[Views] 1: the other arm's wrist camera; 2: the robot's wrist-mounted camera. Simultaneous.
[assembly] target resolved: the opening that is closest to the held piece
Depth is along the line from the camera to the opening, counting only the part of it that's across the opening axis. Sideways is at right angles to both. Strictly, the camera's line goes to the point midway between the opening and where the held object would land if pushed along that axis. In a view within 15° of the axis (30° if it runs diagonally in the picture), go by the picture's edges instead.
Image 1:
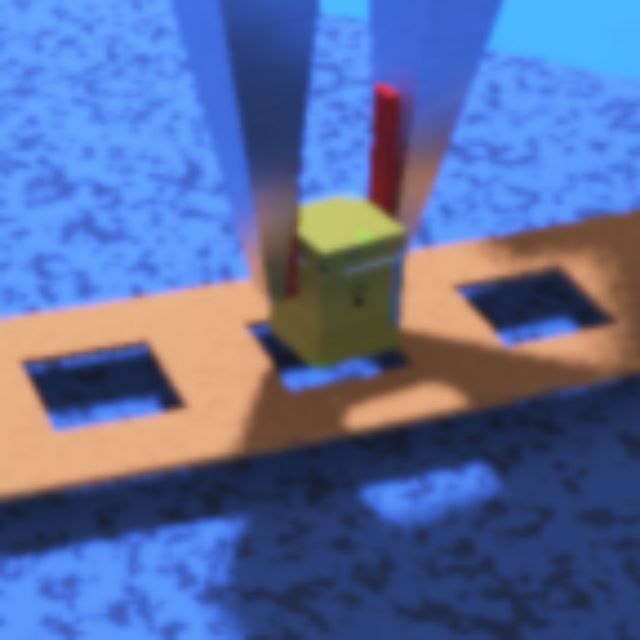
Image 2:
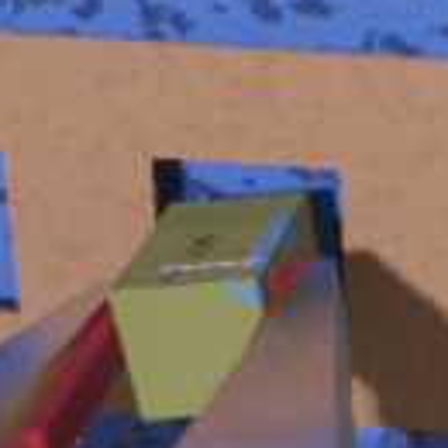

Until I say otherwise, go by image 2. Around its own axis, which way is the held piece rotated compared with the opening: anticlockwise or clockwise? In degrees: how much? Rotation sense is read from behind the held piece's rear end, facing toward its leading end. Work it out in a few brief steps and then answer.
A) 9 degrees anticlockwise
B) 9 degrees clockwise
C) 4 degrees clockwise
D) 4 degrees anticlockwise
Across its leading end, its midline runs from (186, 263) to (319, 251)
Matched to the opening, that would run from (184, 253) to (320, 261)
So it's rolled about 9° anticlockwise
Answer: A
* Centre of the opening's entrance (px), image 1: (328, 344)
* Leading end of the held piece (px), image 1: (332, 338)
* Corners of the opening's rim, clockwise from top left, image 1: (243, 323), (362, 301), (415, 365), (290, 389)
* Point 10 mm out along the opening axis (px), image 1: (330, 293)
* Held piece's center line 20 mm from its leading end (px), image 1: (338, 234)
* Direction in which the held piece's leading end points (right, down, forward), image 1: [0.02, 0.94, 0.34]
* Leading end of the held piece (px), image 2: (252, 257)
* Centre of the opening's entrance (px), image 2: (250, 247)
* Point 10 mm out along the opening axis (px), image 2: (227, 286)
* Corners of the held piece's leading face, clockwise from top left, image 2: (171, 202), (306, 190), (332, 310), (201, 321)
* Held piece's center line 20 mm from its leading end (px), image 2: (204, 340)
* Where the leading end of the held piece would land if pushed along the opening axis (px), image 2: (255, 252)
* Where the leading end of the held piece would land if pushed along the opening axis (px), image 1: (332, 345)

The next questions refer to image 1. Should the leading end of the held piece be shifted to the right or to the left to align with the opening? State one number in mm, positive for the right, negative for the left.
-0.8

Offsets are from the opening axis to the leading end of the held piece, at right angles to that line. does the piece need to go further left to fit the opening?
yes
